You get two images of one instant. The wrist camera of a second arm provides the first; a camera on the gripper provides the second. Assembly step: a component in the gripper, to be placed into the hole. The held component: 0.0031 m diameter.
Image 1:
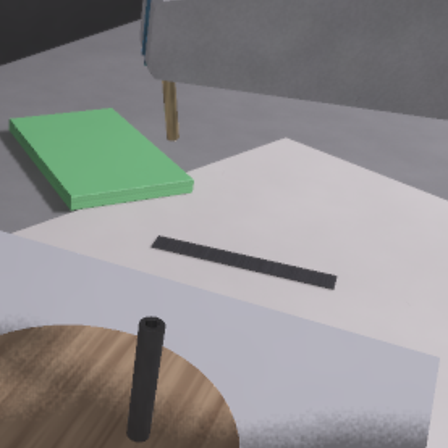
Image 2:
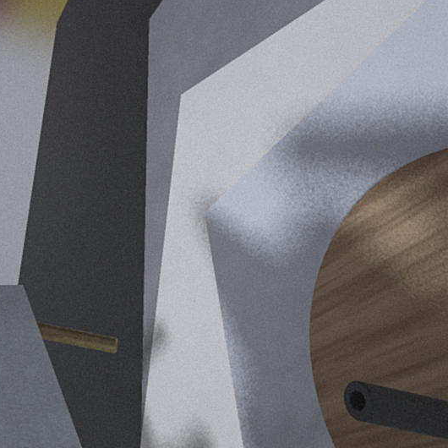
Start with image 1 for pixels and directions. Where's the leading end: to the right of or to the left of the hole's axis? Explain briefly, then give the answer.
Leading end at [173, 138], hole at [152, 323]
Gap along the axis ≈ 57.9 mm
Pushed straight in, it lands at [149, 323]
Its miss has a component of 2.7 px left
Scale that way ≈ 3.28 px/mm
Offset = 2.7 / 3.28 = 0.8 mm
Answer: left
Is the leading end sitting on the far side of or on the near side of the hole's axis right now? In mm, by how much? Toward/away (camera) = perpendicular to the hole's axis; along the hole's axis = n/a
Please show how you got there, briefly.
Image 1: leading end at [173, 138], hole at [152, 323]
Image 2: leading end at [116, 345], hole at [356, 400]
Let g be the gap along the axis, d the offset away from image 1's camera, and s the offset to the right in image 1
s ≈ -0.8 mm
In image 1 it looks 46.7 mm out along the axis: 0.81 g + 0.59 d = 46.7
In image 2 it looks 42.8 mm out along the axis: 0.73 g - 0.52 d - 0.44 s = 42.8
Solving: g = 57.9 mm, d = -0.3 mm
Answer: near side, 0.3 mm
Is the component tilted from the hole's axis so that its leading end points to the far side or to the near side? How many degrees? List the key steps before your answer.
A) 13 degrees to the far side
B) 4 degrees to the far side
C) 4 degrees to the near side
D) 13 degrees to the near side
Leading end at [173, 138]
10 mm back along its center line: [170, 102]
If it were straight, that would be at [178, 97]
The difference has a component of 3.2 px to the near side
At about 1.4 px/mm, that's 3.2 / 1.4 = 2.3 mm
Its rear end leans asin(2.3 / 10) = 13° that way, so its leading end points to the far side
Answer: A
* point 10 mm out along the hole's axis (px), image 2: [317, 391]
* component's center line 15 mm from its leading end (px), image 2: [46, 331]
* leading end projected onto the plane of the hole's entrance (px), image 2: [354, 397]
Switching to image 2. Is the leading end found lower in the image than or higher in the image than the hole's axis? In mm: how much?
higher, 0.5 mm
